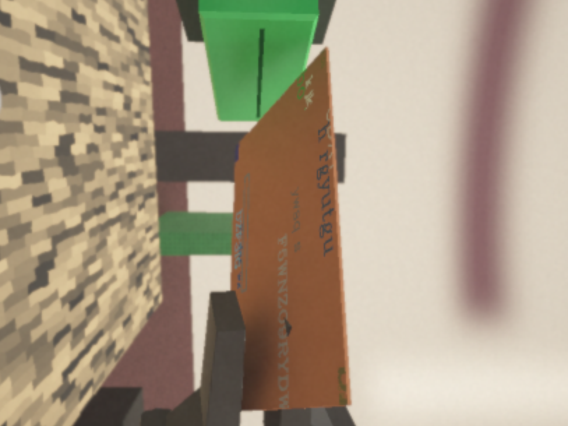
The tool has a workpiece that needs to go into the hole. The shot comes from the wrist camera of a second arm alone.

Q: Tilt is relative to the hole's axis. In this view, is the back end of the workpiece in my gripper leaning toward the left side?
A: Yes

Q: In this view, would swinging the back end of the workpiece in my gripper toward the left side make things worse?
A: Yes

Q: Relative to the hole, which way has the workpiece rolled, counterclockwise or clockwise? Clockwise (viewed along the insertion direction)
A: clockwise

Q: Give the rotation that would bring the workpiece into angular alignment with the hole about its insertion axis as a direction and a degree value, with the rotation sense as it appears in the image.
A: anticlockwise 27 deg

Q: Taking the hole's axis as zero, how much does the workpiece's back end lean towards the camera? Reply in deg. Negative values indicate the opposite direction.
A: 14

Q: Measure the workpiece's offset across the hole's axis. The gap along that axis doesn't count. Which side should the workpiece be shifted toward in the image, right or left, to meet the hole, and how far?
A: Left, 4 mm

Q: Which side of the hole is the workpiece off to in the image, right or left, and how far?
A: Right, 4 mm

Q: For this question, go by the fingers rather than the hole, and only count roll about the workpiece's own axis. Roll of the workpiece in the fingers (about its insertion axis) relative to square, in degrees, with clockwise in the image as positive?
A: 18°

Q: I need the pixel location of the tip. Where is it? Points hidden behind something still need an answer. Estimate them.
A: (275, 103)

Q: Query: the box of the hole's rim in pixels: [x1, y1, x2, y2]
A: [256, 30, 264, 116]

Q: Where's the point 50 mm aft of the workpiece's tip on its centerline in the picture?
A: (275, 259)

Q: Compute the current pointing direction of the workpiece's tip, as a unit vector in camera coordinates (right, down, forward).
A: [-0.02, -0.92, 0.39]

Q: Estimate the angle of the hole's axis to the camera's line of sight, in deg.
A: 63 degrees

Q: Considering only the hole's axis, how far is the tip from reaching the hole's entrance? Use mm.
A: 7 mm

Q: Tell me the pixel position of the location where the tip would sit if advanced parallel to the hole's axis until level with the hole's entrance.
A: (274, 81)

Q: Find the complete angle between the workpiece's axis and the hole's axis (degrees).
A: 14 degrees
